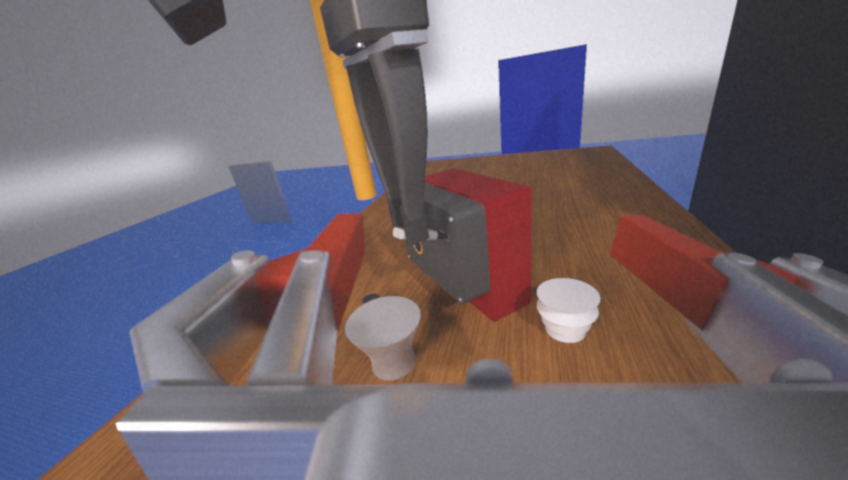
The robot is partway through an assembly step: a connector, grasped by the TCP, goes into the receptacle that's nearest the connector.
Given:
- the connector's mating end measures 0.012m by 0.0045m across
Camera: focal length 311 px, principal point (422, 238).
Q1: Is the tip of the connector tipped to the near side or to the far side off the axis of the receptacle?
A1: Far side
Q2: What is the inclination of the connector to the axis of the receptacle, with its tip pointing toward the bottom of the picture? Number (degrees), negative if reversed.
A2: 15
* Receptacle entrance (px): (444, 235)
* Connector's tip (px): (441, 234)
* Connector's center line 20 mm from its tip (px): (425, 234)
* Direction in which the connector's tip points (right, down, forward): [0.72, 0.02, 0.69]
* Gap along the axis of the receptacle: 2.4 mm
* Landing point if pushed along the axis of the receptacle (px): (443, 234)
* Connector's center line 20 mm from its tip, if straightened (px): (421, 242)
